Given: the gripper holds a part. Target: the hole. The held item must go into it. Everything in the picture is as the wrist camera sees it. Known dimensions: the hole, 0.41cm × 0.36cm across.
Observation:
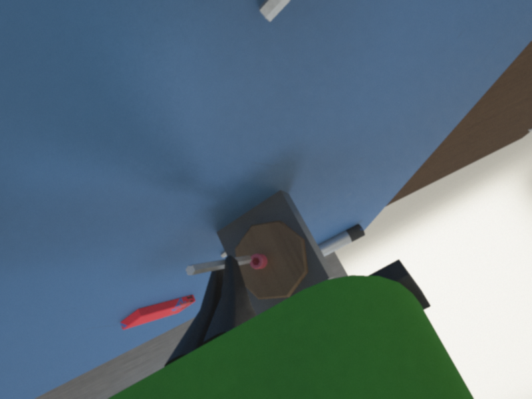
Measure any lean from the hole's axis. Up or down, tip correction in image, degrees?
Down 4°

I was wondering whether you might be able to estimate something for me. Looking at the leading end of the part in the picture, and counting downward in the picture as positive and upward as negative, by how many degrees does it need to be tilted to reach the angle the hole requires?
+4°

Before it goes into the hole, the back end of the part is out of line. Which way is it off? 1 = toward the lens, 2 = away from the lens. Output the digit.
1

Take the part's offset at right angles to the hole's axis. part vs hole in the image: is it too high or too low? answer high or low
high

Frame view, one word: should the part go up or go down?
down
